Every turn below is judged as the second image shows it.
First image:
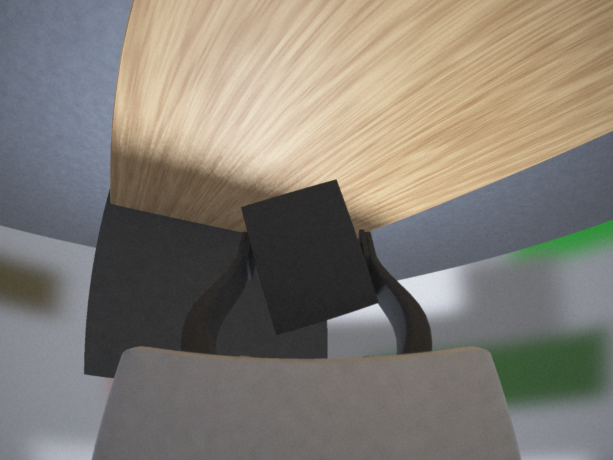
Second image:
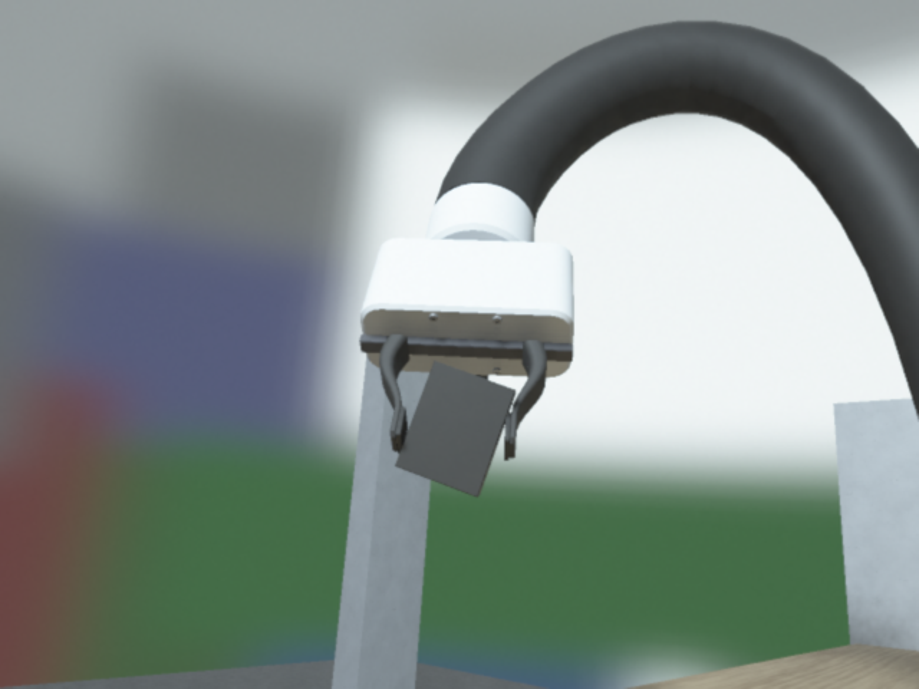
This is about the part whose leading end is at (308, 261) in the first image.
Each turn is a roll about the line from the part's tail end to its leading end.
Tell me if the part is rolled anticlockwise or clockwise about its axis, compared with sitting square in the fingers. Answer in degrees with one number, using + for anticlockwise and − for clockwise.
-16.9
